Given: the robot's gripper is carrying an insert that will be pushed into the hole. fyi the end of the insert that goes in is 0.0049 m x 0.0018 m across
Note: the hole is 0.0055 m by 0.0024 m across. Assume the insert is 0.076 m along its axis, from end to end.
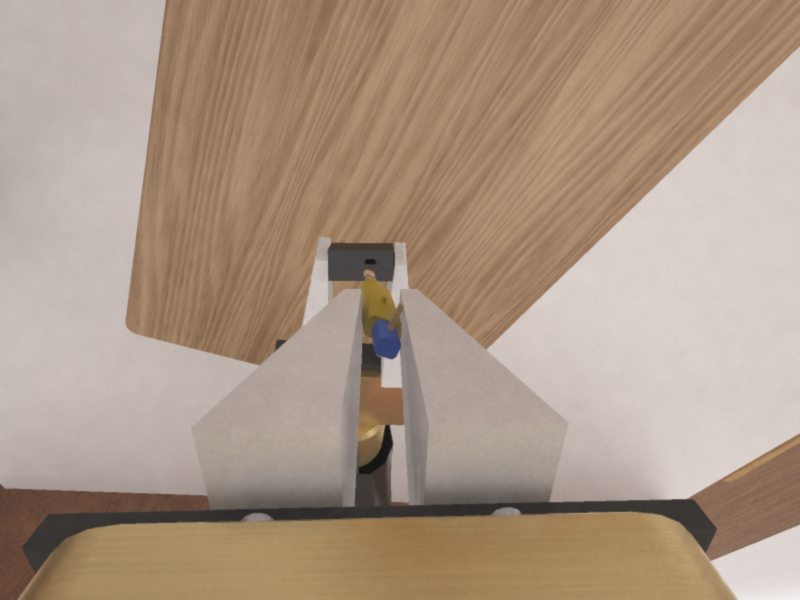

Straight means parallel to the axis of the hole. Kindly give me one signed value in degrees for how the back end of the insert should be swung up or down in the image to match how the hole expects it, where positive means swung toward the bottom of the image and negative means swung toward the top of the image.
-1.8°
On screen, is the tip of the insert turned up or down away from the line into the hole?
up
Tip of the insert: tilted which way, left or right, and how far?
5.0° to the left
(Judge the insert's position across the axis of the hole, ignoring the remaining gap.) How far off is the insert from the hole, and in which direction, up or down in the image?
3.0 mm down
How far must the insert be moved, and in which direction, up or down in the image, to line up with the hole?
3.0 mm up
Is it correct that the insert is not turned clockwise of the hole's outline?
No
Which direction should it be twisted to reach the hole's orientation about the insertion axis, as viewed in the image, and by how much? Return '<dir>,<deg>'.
counterclockwise,23.3
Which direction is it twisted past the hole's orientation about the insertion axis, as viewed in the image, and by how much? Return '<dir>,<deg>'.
clockwise,23.3
